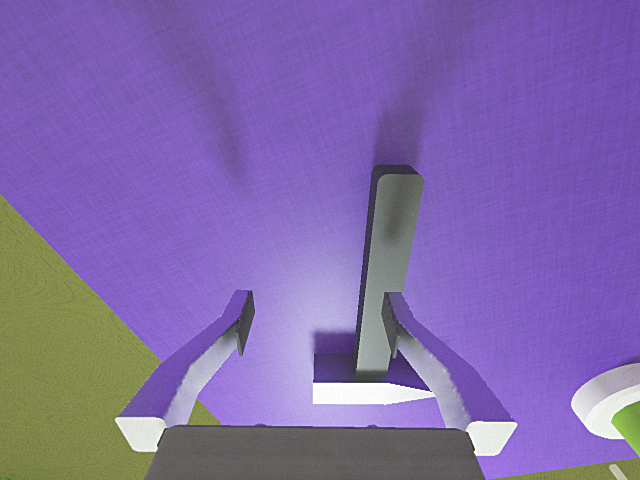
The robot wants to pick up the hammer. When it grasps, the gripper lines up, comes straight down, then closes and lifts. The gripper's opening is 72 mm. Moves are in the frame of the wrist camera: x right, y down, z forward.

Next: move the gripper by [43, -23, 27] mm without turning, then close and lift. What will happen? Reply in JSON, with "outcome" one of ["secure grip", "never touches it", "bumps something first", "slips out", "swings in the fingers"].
{"outcome": "swings in the fingers"}

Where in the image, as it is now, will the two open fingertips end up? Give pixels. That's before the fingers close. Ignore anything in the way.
[329, 256] and [439, 257]

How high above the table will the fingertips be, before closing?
10 mm
